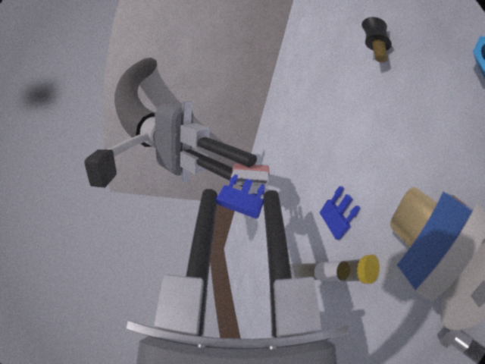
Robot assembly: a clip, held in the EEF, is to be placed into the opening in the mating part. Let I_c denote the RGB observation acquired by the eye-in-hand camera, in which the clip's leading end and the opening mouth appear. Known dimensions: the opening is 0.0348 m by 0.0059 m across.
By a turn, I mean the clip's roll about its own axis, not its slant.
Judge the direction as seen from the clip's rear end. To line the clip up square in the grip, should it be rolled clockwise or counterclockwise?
Counterclockwise
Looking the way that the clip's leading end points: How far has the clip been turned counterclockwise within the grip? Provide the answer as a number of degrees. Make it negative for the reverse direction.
-11
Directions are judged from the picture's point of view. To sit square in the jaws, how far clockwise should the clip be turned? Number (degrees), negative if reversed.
-11
